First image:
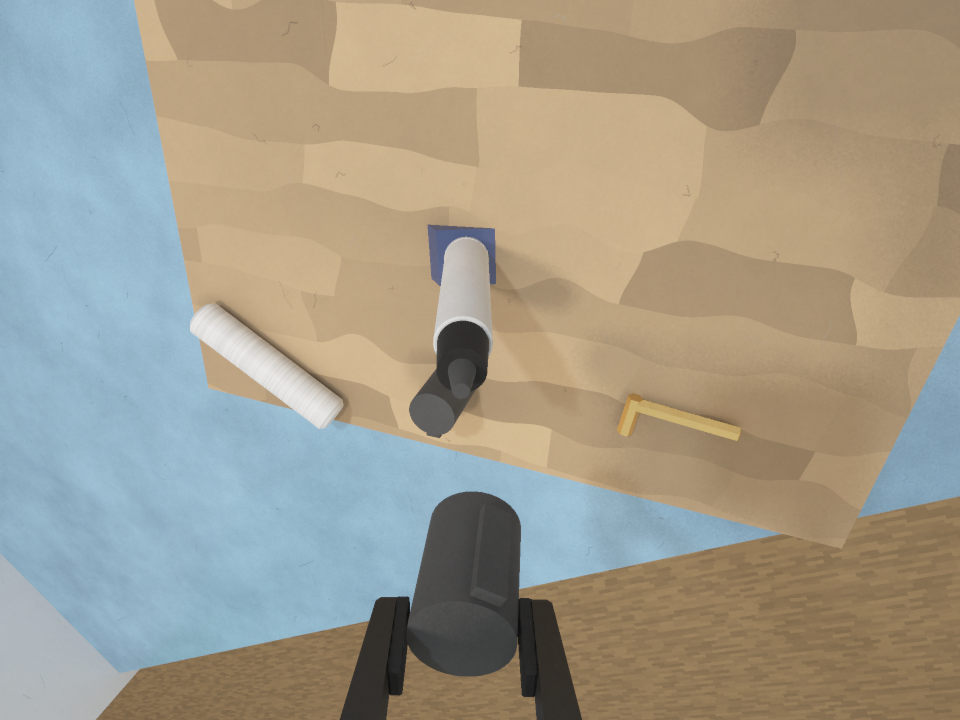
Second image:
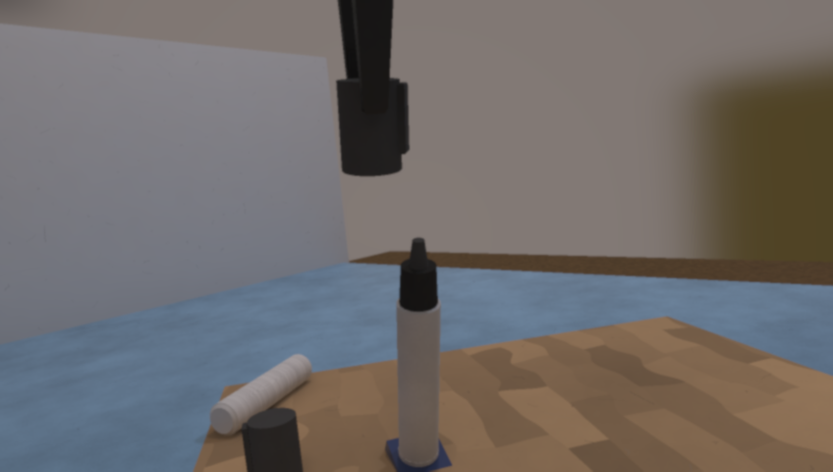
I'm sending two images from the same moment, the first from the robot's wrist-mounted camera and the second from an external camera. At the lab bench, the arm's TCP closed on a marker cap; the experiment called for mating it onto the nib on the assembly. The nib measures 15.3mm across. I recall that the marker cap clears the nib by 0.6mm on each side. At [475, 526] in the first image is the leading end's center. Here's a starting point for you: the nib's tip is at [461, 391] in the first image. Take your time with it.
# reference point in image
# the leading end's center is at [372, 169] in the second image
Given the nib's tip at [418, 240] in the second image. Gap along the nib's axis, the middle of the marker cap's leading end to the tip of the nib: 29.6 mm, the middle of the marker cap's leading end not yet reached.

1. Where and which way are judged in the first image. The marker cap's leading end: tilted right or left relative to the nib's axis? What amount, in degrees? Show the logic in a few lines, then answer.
Leading end at [475, 526]
20 mm back along its center line: [466, 598]
If it were straight, that would be at [475, 598]
The difference has a component of 9.0 px left
At about 5.12 px/mm, that's 9.0 / 5.12 = 1.8 mm
Its back end leans asin(1.8 / 20) = 5° that way, so its leading end points right
=> right, 5 degrees

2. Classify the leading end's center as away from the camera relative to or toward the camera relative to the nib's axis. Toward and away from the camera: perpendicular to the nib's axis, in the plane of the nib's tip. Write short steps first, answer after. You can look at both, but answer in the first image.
The first image: leading end at [475, 526], nib at [461, 391]
The second image: leading end at [372, 169], nib at [418, 240]
Let g be the gap along the axis, d the offset away from the first image's camera, and s the offset to the right in the first image
s ≈ 4.1 mm
In the first image it looks 30.0 mm out along the axis: 0.52 g + 0.85 d - 0.02 s = 30.0
In the second image it looks 23.7 mm out along the axis: 0.91 g - 0.1 d - 0.39 s = 23.7
Solving: g = 29.7 mm, d = 17.2 mm
=> away
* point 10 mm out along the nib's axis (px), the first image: [460, 413]
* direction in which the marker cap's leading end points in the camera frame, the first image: [0.09, -0.47, 0.88]
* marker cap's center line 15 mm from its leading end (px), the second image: [370, 125]
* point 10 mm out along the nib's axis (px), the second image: [418, 214]
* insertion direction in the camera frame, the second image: [0.00, 0.92, 0.40]
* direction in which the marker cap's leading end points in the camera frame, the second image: [0.02, 0.95, 0.32]
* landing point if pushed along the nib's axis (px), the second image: [374, 249]
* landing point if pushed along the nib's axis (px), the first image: [475, 447]

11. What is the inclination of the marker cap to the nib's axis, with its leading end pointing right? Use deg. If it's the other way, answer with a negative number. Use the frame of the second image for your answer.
1
